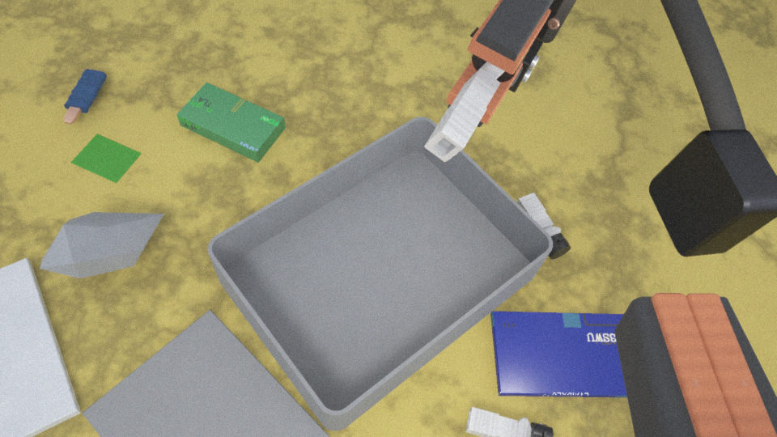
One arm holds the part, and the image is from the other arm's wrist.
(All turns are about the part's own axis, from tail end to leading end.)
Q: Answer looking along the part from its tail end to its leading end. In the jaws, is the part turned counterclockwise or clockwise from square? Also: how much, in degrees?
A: Counterclockwise, 15 degrees
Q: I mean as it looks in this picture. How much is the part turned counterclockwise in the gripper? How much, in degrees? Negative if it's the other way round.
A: -15
